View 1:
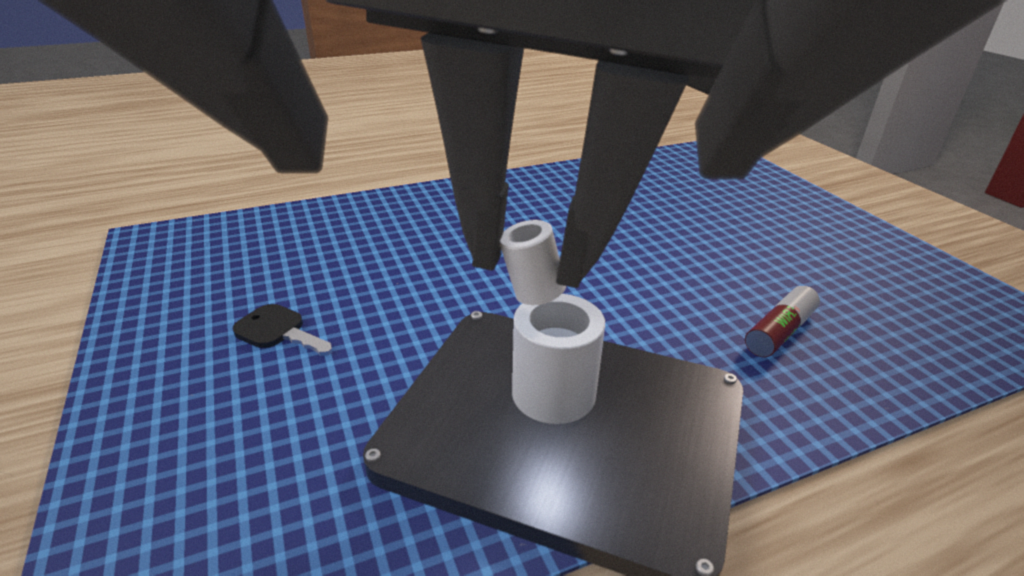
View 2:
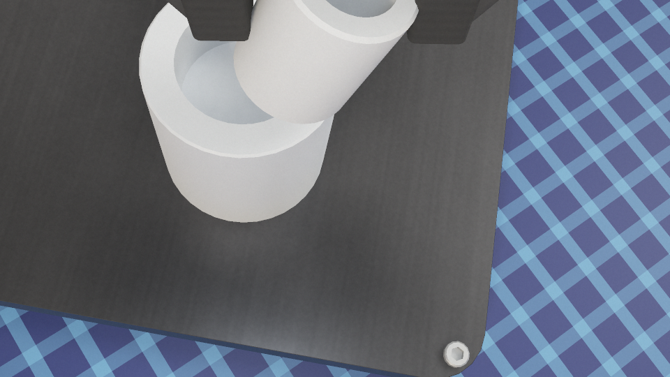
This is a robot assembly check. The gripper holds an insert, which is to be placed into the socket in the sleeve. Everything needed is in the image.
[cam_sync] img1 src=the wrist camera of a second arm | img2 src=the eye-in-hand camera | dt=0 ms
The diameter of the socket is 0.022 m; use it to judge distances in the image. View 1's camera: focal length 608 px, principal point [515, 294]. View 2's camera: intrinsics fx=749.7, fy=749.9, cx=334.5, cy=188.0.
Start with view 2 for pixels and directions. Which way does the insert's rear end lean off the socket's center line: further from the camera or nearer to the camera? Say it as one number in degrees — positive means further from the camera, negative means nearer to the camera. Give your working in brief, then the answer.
Bottom at [294, 67]
10 mm back along its center line: [316, 32]
If it were straight, that would be at [297, 33]
The difference has a component of 2.6 px further from the camera
At about 6.36 px/mm, that's 2.6 / 6.36 = 0.4 mm
Its rear end leans asin(0.4 / 10) = 2° that way, so its bottom points nearer to the camera
=> 2
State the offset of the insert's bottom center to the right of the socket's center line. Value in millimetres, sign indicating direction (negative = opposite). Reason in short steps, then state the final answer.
Bottom at [294, 67], socket at [242, 62]
Gap along the axis ≈ 8.3 mm
Pushed straight in, it lands at [291, 91]
Its miss has a component of 50.2 px to the right
Scale that way ≈ 6.21 px/mm
Offset = 50.2 / 6.21 = 8.1 mm
=> 8.1
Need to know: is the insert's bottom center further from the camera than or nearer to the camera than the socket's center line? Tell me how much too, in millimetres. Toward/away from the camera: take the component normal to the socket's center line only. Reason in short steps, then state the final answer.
View 2: bottom at [294, 67], socket at [242, 62]
View 1: bottom at [540, 289], socket at [559, 318]
Let g be the gap along the axis, d the offset away from view 2's camera, and s the offset to the right in view 2
s ≈ 8.1 mm
In view 2 it looks -0.9 mm out along the axis: 0.47 g + 0.88 d - 0.06 s = -0.9
In view 1 it looks 10.0 mm out along the axis: 0.8 g - 0.59 d + 0.06 s = 10.0
Solving: g = 8.3 mm, d = -4.9 mm
=> Nearer, 4.9 mm
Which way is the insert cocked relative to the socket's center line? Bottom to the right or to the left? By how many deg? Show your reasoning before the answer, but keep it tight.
Bottom at [294, 67]
10 mm back along its center line: [316, 32]
If it were straight, that would be at [297, 33]
The difference has a component of 19.0 px to the right
At about 7.21 px/mm, that's 19.0 / 7.21 = 2.6 mm
Its rear end leans asin(2.6 / 10) = 15° that way, so its bottom points to the left
=> Left, 15°
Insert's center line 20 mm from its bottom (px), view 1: [527, 242]
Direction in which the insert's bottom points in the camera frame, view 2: [-0.36, 0.34, 0.87]
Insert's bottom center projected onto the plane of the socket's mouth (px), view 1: [539, 308]
